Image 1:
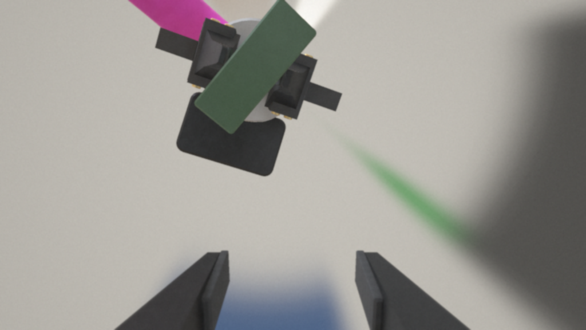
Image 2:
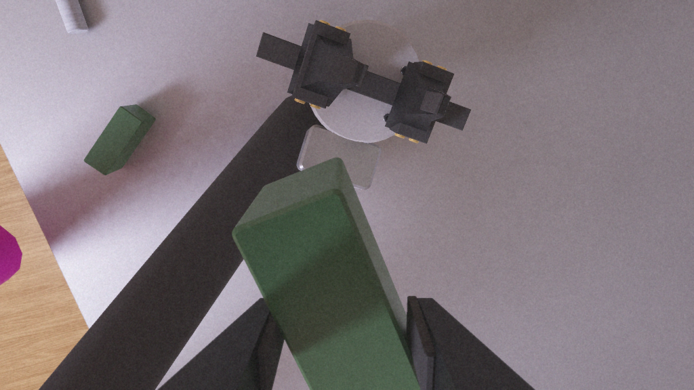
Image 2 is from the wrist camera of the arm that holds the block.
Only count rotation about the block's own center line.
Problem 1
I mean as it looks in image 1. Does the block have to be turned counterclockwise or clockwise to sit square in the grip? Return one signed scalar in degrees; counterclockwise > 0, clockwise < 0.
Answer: 22

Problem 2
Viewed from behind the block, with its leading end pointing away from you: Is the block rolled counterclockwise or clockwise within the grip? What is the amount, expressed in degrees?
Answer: Counterclockwise, 22 degrees

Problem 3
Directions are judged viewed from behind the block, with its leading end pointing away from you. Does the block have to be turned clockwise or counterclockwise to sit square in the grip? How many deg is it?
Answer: Clockwise, 22 degrees

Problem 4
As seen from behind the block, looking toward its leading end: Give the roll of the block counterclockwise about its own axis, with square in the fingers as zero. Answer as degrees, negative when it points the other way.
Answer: 22
